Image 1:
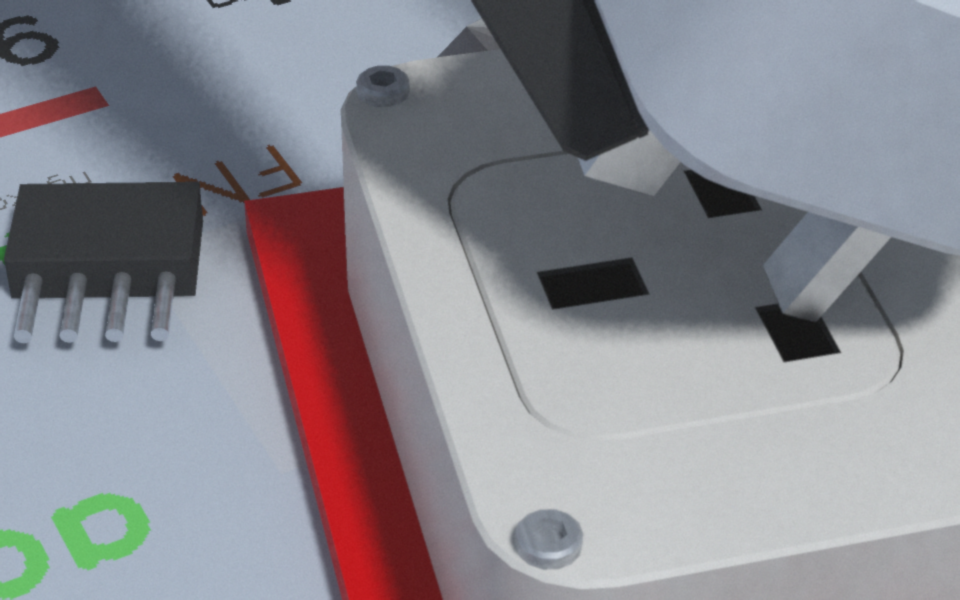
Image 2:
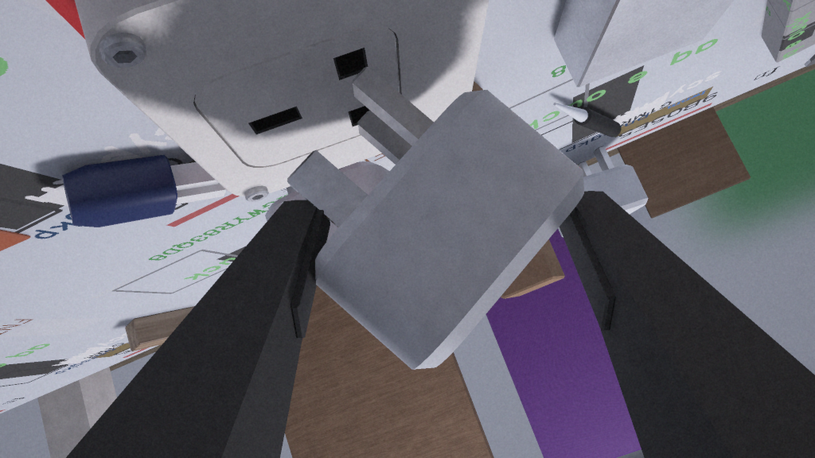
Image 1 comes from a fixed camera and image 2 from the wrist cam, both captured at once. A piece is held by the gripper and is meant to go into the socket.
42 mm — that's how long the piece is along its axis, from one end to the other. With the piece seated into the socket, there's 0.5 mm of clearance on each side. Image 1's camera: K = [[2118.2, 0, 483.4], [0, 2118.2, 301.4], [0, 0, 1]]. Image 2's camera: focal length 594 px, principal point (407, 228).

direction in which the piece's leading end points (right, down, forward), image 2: [-0.75, -0.65, 0.06]
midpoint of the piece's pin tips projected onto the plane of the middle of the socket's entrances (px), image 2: (314, 102)
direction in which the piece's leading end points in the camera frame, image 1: [-0.50, 0.66, 0.56]
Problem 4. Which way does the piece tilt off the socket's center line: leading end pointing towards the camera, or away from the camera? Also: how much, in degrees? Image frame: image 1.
towards, 5 degrees
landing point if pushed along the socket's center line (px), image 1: (669, 257)
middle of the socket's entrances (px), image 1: (666, 271)
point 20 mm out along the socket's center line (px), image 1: (681, 104)
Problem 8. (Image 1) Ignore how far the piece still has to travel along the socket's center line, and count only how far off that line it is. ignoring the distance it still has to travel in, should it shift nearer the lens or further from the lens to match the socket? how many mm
nearer the lens, 2.2 mm
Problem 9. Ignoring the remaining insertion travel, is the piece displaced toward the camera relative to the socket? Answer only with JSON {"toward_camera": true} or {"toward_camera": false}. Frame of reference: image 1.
{"toward_camera": false}
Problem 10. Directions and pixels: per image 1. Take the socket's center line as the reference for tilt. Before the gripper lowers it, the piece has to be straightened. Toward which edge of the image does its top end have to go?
Left
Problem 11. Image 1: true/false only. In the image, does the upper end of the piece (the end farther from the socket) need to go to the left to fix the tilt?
true
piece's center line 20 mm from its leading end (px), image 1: (795, 41)
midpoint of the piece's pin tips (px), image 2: (328, 137)
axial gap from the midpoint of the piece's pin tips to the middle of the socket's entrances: 7.9 mm
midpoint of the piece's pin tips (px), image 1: (674, 193)
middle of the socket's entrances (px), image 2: (312, 108)
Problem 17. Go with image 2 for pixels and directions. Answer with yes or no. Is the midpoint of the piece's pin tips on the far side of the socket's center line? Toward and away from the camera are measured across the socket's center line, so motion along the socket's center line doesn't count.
no
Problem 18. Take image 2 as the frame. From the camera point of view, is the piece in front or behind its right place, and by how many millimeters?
In front, 2.0 mm
